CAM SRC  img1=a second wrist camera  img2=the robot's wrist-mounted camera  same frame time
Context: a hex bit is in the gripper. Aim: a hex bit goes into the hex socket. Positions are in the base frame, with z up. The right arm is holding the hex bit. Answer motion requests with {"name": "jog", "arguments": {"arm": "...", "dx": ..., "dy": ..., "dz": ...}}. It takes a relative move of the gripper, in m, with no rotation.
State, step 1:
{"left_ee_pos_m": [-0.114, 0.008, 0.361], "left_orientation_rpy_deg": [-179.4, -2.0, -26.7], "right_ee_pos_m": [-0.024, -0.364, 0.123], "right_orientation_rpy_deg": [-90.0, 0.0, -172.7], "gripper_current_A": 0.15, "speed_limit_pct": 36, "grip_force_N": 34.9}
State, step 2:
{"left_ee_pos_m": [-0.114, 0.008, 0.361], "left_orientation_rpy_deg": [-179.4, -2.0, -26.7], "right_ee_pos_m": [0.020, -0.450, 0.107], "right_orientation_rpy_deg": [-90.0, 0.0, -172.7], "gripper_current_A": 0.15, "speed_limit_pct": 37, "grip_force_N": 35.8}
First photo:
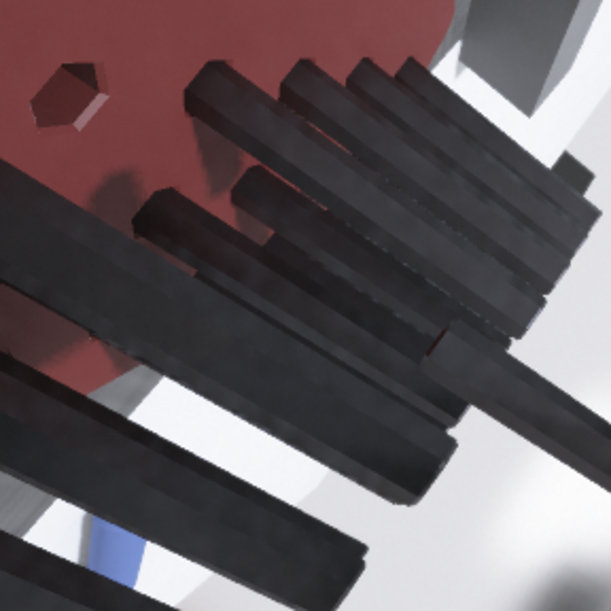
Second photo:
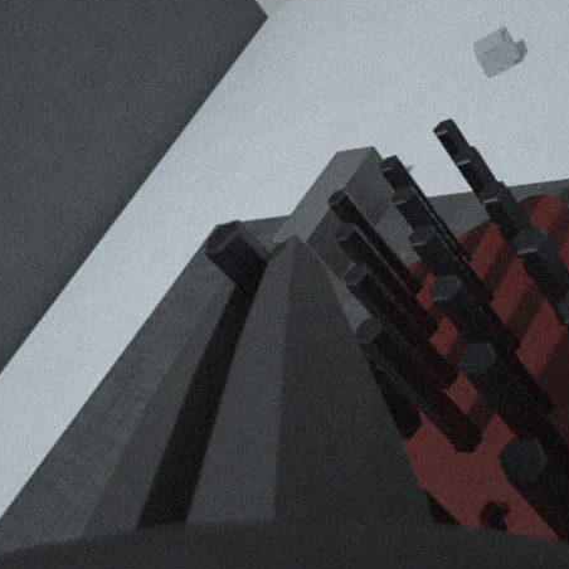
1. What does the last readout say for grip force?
35.8 N
